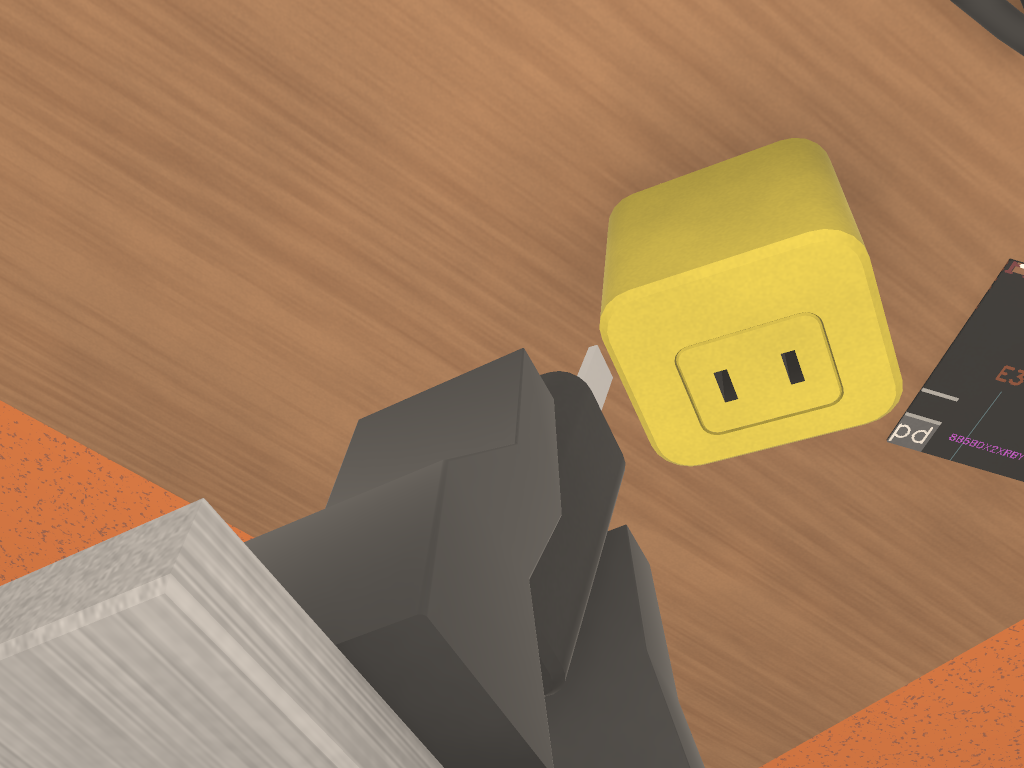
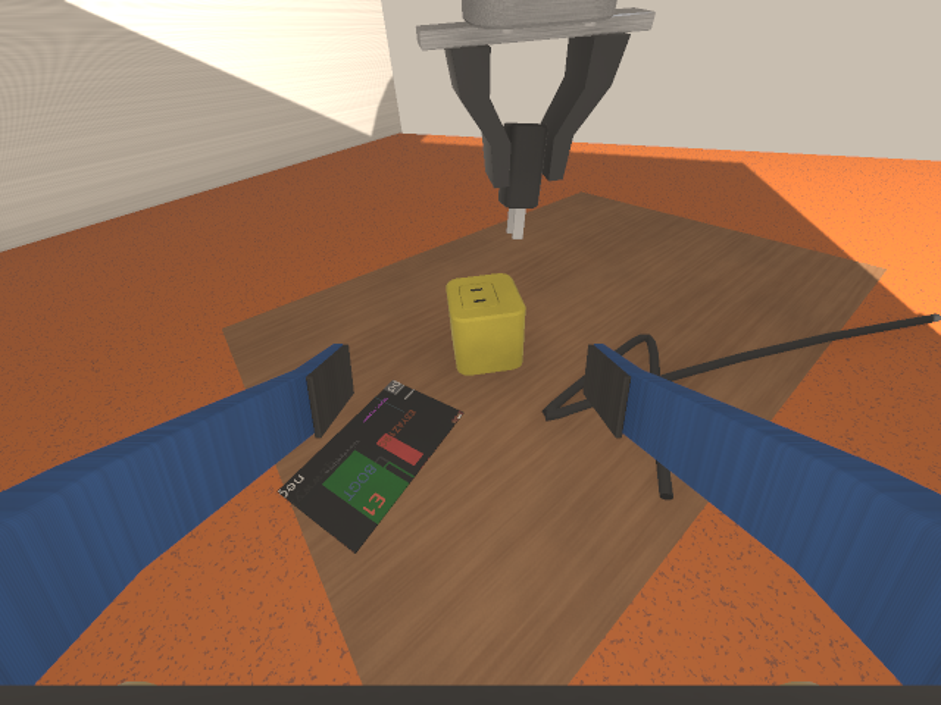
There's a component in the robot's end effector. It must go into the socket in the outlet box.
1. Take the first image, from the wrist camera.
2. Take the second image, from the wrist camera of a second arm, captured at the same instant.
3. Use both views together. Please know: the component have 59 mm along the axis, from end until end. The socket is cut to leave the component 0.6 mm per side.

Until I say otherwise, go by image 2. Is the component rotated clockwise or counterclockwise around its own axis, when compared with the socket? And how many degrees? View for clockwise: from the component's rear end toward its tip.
2 deg counterclockwise
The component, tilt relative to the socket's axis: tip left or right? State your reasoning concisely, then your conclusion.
Tip at (514, 236)
50 mm back along its center line: (523, 143)
If it were straight, that would be at (516, 145)
The difference has a component of 7.5 px right
At about 1.87 px/mm, that's 7.5 / 1.87 = 4.0 mm
Its rear end leans asin(4.0 / 50) = 5° that way, so its tip points left
Answer: Left
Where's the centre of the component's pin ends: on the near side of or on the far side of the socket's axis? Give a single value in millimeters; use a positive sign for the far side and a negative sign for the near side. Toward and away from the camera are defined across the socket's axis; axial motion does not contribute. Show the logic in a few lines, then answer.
Image 2: tip at (514, 236), socket at (478, 295)
Image 1: tip at (566, 371), socket at (759, 376)
Let g be the gap along the axis, d the offset away from image 2's camera, and s the offset to the right in image 2
s ≈ 22.6 mm
In image 2 it looks 35.4 mm out along the axis: 0.85 g + 0.53 d - 0.03 s = 35.4
In image 1 it looks -29.7 mm across the axis (right is positive): -1.0 d + 0.04 s = -29.7
Solving: g = 23.4 mm, d = 30.6 mm
Answer: 30.6
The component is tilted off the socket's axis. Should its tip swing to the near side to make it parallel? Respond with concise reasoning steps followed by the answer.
If it were straight, the component would be seen about 67° from end-on
It's seen about 75° from end-on
Its rear end leans 75 - 67 = 8° to the far side, so its tip points to the near side
Answer: No
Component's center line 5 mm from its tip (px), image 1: (558, 387)
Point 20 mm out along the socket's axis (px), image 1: (769, 444)
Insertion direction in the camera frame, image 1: [0.12, -0.58, 0.80]
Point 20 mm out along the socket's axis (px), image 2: (476, 265)
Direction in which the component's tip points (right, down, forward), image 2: [-0.03, 0.83, 0.56]
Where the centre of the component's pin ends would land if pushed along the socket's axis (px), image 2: (513, 269)
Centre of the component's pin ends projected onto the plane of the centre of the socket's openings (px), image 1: (575, 297)
